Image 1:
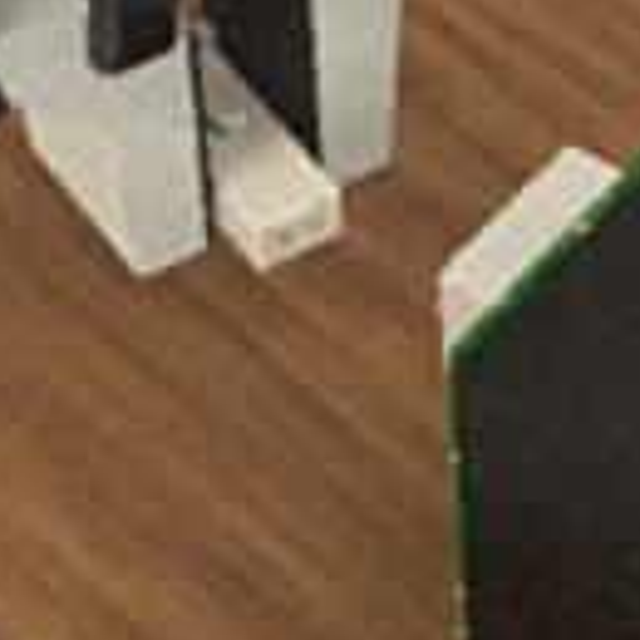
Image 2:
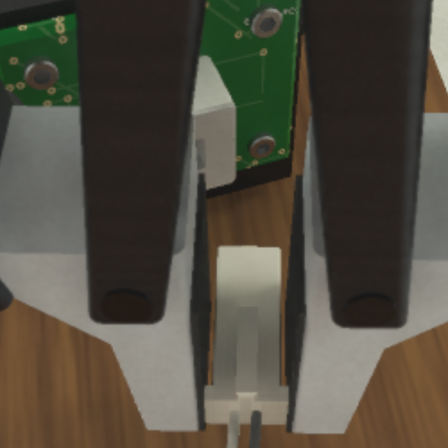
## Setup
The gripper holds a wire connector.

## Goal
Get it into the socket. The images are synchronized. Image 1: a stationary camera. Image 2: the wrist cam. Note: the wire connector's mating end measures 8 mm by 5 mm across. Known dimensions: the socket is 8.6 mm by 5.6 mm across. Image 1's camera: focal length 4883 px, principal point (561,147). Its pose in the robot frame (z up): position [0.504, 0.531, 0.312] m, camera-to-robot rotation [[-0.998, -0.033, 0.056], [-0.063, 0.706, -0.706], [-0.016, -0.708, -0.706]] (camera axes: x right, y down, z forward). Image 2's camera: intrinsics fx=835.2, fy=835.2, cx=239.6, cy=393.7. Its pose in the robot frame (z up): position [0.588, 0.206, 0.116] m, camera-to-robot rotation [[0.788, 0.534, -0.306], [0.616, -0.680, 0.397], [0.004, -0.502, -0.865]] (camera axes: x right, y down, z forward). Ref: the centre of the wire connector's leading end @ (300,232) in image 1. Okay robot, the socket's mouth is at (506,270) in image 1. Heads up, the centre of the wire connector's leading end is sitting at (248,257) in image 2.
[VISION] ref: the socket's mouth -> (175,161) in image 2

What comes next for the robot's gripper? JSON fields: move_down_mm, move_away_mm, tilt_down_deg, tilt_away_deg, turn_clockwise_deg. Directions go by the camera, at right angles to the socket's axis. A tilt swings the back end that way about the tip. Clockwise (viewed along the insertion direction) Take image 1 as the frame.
{"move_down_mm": -4.8, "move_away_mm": 0.7, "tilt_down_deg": 17, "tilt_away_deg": -13, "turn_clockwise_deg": 0}
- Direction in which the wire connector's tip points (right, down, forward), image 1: [0.55, 0.59, -0.59]
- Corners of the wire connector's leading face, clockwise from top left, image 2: (217,244), (280,245), (278,270), (218,269)
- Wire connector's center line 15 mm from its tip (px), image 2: (247,354)
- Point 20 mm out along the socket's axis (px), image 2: (224,270)
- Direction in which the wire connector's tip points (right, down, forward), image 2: [0.02, -0.86, 0.51]
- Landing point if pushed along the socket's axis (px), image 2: (205,165)
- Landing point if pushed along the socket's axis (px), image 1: (475,323)
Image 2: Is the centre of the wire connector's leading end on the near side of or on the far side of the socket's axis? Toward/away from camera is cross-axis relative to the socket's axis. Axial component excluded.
Far side
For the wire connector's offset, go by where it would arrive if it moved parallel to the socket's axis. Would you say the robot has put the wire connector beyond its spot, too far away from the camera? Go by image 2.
Yes
